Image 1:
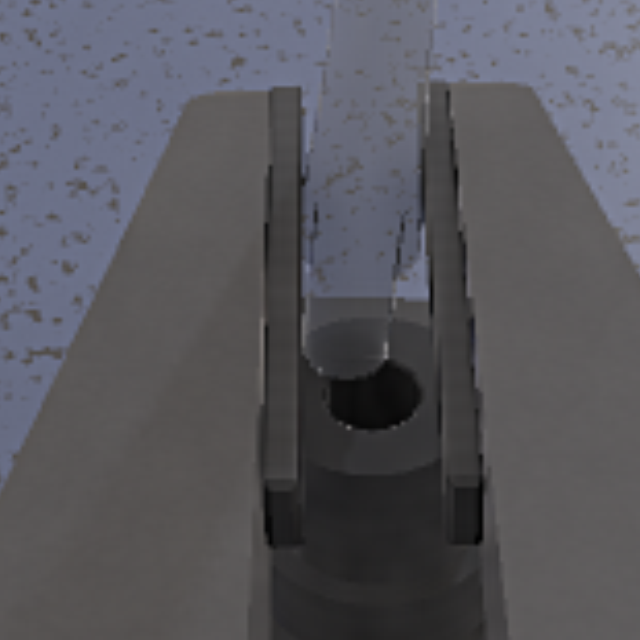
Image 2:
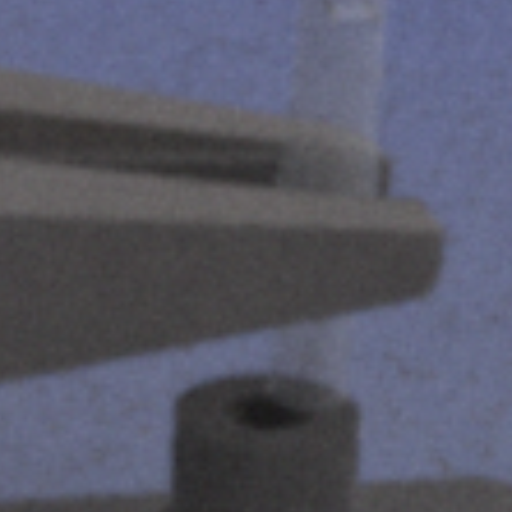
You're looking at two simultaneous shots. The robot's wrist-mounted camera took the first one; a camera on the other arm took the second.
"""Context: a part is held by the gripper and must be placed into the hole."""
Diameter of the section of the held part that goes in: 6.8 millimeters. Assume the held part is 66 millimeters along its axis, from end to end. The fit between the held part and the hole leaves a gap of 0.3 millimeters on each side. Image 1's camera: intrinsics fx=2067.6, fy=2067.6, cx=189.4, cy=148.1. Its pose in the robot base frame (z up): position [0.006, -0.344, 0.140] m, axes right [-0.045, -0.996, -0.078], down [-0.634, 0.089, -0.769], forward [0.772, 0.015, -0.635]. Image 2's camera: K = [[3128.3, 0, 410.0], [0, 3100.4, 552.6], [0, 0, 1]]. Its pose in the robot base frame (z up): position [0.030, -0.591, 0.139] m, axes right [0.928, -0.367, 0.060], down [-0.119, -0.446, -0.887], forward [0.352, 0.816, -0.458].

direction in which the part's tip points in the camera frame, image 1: [-0.04, 0.77, 0.64]
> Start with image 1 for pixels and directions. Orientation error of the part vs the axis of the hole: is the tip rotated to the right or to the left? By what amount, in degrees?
left, 7°
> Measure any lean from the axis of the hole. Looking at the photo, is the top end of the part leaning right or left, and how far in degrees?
Right, 7°
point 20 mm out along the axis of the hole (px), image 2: (276,201)
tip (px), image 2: (307,393)
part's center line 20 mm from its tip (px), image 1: (366,155)
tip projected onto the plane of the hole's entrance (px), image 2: (307,398)
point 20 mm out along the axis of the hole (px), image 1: (366,198)
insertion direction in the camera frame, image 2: [-0.06, 0.89, 0.46]
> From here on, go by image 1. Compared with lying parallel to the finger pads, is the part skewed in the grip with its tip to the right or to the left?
left
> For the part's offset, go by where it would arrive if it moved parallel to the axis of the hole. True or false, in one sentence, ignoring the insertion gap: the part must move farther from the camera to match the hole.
False, it must not move farther from the camera.
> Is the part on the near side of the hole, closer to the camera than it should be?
No
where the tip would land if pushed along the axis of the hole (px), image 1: (344,354)
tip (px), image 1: (344,350)
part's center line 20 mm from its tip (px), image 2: (326,195)
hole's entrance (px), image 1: (372,393)
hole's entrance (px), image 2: (267,411)
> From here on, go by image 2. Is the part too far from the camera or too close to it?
Too far from the camera, by 3 mm.
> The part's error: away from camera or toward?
Away from the camera.
